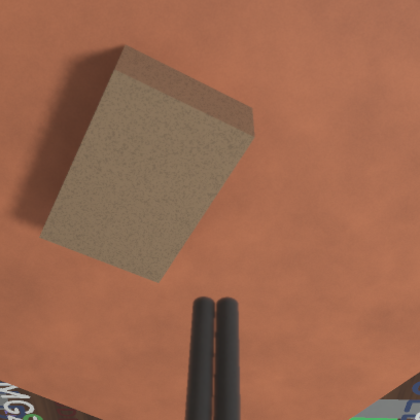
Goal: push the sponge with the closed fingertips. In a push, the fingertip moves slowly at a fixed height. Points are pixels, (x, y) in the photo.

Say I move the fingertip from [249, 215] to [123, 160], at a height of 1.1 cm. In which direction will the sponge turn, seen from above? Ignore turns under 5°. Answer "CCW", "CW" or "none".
none

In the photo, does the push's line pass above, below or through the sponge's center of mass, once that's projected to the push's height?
Through it

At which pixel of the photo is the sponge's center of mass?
[143, 174]
